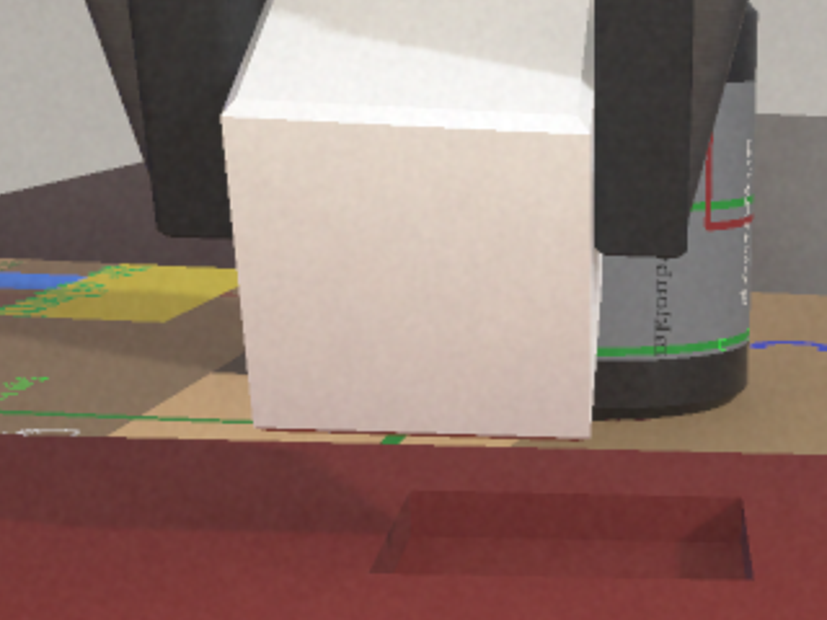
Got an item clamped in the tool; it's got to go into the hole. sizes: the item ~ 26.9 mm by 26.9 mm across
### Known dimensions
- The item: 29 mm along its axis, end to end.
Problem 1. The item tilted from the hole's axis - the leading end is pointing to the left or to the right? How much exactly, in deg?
right, 1.3°

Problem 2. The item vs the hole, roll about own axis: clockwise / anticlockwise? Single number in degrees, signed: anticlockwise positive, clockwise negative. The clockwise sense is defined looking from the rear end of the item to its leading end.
-0.4

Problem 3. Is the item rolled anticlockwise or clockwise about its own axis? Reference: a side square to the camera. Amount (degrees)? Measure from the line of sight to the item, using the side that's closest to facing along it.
clockwise, 6.6°

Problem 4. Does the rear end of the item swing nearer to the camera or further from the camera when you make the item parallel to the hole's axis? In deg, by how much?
further, 21.9°
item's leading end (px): (439, 357)
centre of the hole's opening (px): (571, 532)
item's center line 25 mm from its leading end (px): (427, 89)
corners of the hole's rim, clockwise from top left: (410, 490), (742, 497), (754, 580), (368, 573)
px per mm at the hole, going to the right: 11.4

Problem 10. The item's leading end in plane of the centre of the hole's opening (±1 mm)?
no
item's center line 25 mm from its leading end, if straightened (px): (437, 62)
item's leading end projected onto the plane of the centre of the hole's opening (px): (440, 527)
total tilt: 22.0°
